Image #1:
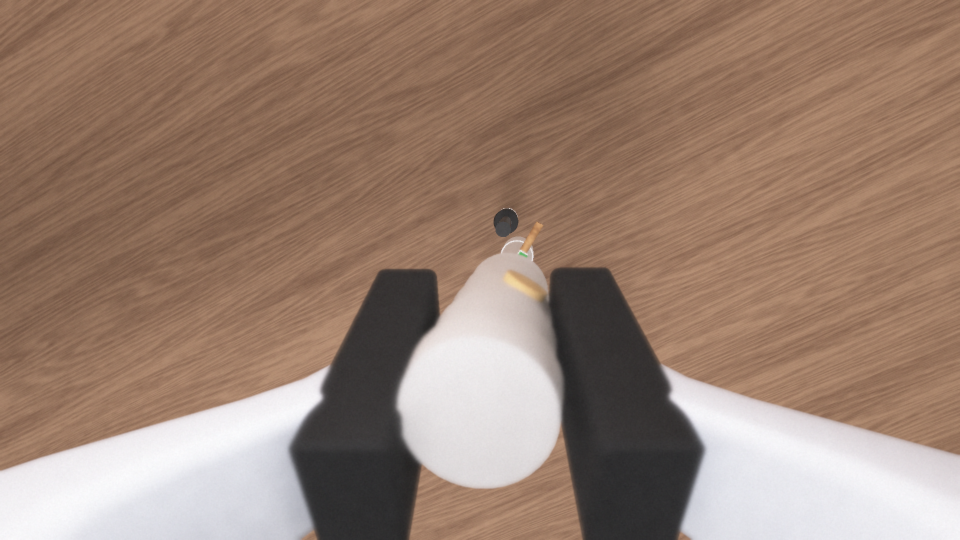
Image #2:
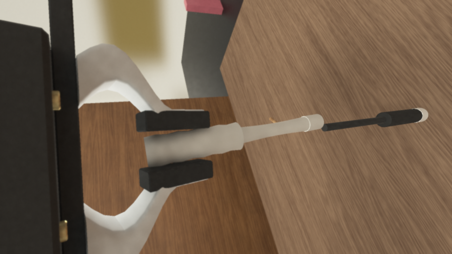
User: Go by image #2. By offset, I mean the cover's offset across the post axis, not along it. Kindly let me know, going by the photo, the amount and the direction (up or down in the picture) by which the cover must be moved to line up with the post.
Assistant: Down, 4.6 mm
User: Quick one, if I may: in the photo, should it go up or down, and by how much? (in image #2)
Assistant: Down, 4.6 mm
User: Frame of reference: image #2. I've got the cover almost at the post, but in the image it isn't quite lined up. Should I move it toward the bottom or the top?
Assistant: bottom
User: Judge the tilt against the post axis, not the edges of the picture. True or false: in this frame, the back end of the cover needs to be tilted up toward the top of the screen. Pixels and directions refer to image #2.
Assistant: True
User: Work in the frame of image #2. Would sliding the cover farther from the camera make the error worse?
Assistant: No
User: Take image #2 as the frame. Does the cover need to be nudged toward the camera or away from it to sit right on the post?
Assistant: Away from it
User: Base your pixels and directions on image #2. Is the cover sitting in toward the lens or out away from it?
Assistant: in
